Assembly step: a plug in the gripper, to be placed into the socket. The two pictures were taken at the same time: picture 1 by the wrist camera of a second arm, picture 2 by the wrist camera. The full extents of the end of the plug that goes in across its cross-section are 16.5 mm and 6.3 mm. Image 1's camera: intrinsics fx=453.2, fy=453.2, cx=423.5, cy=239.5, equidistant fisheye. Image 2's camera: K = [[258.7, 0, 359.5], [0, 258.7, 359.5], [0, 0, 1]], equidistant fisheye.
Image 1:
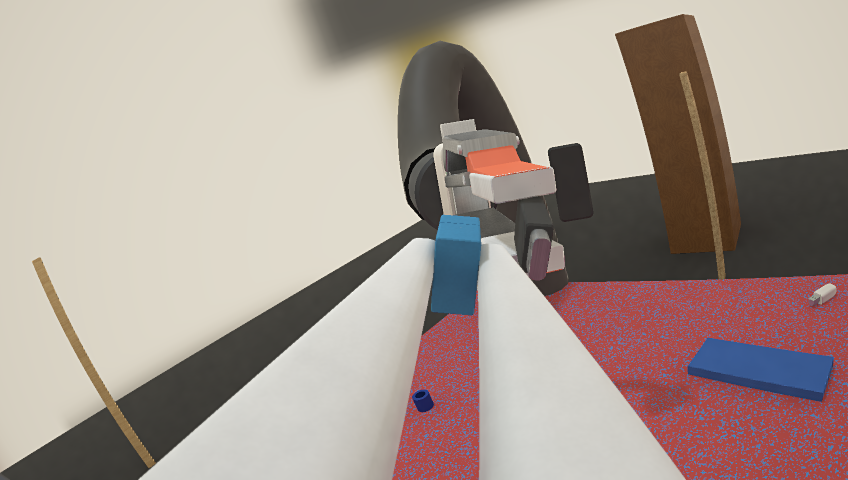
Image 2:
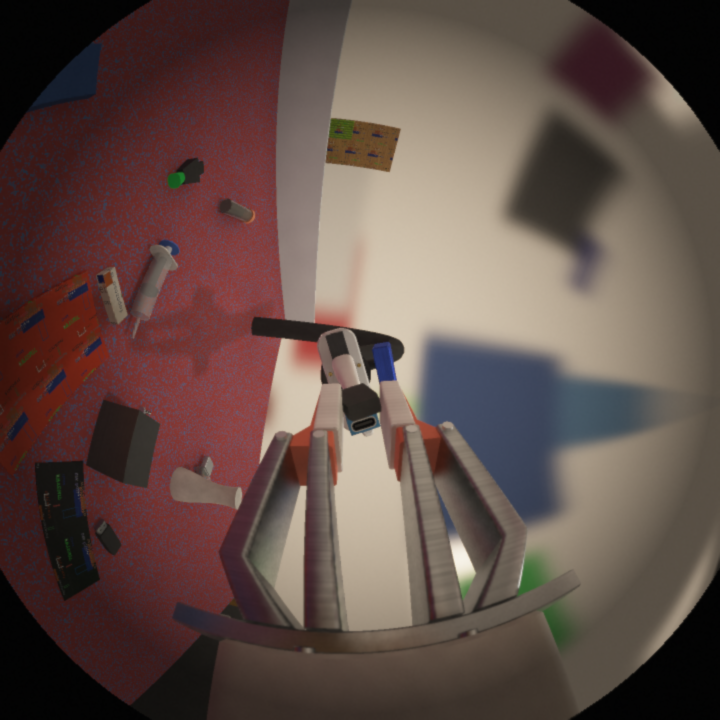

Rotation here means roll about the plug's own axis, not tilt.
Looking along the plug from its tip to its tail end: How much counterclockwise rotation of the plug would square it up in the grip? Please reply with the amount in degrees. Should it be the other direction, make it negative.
+13.1

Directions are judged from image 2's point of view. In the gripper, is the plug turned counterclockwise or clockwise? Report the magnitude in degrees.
Counterclockwise, 13.1 deg

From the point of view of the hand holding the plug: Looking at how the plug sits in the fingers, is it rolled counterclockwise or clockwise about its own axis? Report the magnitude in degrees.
Counterclockwise, 13.1 deg

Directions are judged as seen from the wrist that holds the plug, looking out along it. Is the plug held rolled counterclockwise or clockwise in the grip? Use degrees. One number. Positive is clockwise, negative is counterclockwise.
-13.1
